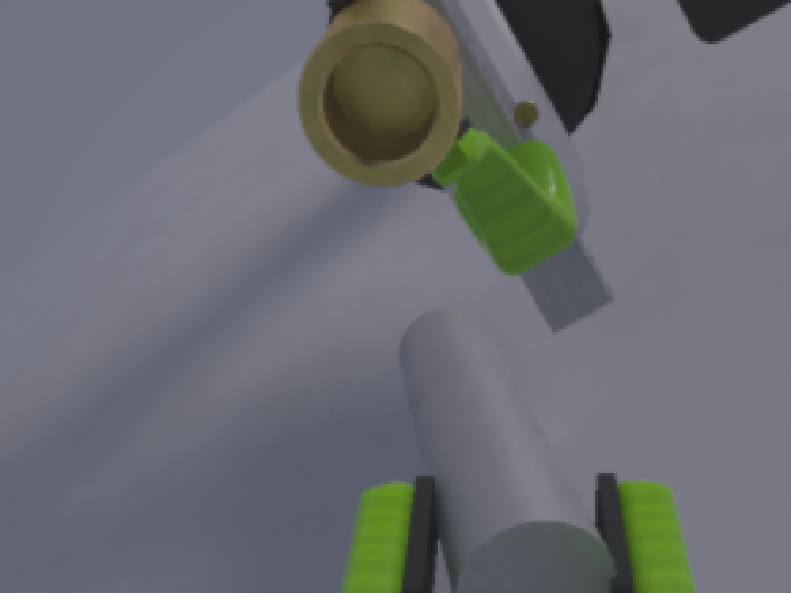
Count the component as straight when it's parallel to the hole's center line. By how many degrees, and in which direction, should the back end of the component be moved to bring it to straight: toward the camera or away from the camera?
10°, away from the camera
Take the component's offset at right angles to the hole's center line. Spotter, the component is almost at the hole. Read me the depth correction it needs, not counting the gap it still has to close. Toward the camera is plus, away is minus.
+28 mm
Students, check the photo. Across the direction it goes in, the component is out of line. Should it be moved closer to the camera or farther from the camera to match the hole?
Closer
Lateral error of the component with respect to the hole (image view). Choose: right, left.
Right
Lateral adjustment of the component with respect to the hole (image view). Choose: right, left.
Left
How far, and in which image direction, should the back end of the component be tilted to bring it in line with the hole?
7° to the left
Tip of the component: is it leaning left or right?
Left.
